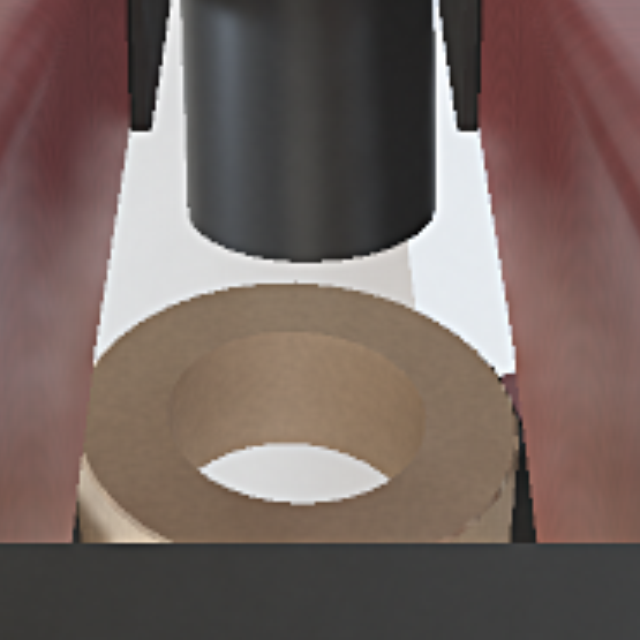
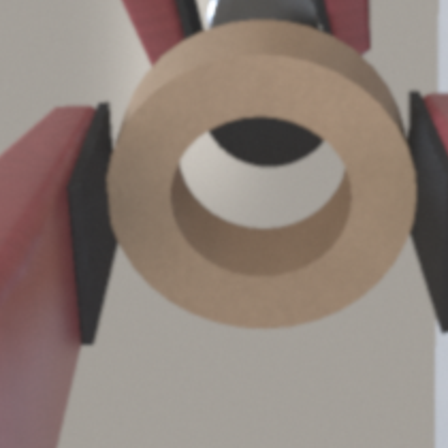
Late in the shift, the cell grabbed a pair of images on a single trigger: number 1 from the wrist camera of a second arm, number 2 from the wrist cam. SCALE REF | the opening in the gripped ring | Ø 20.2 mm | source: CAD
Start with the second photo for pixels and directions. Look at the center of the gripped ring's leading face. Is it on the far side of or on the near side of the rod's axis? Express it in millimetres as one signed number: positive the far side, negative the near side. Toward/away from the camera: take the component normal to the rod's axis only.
2

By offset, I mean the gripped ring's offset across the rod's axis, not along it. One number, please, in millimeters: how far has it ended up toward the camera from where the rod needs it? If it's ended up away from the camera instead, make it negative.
-2 mm

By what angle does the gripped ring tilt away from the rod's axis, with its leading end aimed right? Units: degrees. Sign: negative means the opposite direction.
2

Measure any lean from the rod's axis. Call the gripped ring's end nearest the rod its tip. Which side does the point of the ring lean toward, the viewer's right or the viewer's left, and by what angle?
The viewer's right, 2°

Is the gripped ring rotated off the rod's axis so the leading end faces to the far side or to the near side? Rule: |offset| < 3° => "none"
Near side

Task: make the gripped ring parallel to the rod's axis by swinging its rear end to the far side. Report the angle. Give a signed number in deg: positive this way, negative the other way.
-8
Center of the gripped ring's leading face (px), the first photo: x=296, y=412
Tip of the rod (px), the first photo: x=311, y=204
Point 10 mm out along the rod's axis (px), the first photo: x=314, y=326
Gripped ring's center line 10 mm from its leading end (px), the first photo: x=292, y=515
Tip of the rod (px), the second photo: x=269, y=101
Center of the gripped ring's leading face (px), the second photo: x=262, y=154
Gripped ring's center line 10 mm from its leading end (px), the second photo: x=261, y=193
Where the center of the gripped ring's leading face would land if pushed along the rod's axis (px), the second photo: x=260, y=113
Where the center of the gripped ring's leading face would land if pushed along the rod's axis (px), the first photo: x=291, y=196
